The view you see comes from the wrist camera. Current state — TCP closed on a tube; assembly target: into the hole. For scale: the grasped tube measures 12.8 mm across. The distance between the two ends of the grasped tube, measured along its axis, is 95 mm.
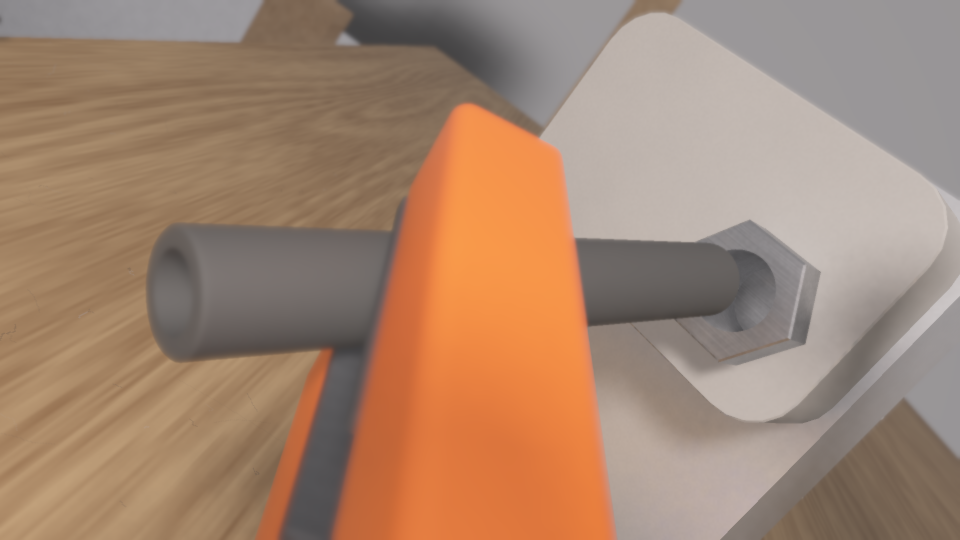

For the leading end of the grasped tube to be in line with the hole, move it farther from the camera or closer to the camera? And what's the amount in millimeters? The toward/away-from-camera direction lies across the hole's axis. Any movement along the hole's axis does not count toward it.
Closer, 0.2 mm
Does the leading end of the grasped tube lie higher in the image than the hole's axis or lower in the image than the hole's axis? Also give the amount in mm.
Higher, 0.1 mm
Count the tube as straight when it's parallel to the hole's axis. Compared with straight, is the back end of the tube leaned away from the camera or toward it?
Away from the camera
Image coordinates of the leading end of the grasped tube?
(705,279)
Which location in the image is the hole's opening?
(733,290)
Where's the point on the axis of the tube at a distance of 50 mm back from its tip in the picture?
(508,284)
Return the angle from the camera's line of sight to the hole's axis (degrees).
22 degrees
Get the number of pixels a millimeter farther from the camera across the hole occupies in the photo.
5.2
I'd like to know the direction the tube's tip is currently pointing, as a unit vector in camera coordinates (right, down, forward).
[0.71, 0.00, 0.70]
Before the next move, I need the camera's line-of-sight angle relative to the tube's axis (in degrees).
30 degrees
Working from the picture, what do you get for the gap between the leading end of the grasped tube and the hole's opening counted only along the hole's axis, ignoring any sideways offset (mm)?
13.1 mm
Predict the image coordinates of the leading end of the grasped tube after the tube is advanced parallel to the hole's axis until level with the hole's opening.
(732,289)
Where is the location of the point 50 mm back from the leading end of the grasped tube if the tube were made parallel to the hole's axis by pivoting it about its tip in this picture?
(549,220)
